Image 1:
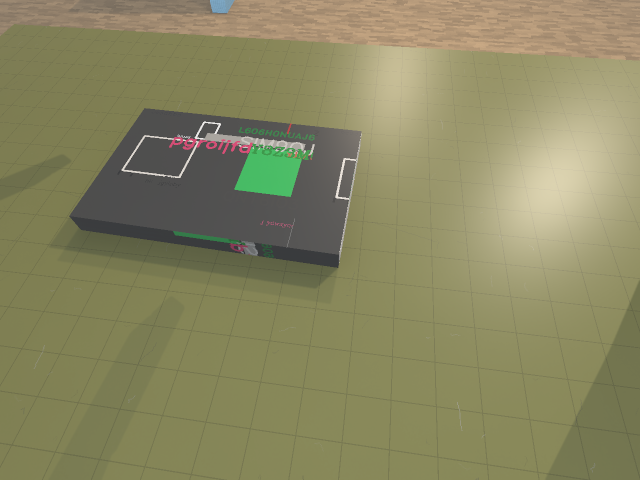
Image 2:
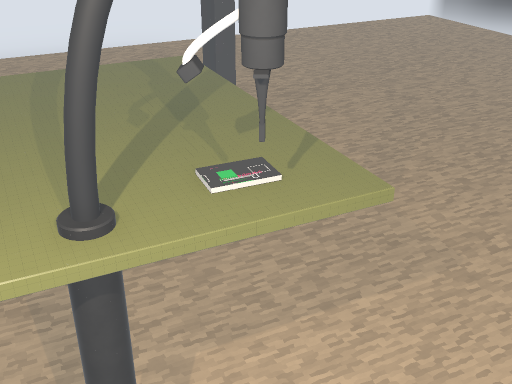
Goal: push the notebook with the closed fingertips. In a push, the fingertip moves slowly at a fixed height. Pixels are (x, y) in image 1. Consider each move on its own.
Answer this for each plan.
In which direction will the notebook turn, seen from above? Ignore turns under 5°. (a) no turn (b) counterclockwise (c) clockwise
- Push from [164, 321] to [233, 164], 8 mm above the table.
a
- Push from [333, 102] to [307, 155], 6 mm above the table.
c
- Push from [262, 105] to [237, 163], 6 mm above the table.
a
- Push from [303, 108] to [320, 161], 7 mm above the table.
c
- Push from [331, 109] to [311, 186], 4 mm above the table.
c
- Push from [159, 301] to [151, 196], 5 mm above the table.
c
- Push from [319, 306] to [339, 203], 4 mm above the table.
b
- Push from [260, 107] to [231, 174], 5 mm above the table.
a
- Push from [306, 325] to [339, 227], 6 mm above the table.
b
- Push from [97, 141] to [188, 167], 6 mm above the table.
a
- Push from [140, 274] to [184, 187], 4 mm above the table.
c
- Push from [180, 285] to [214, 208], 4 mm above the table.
a
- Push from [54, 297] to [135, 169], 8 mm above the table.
c
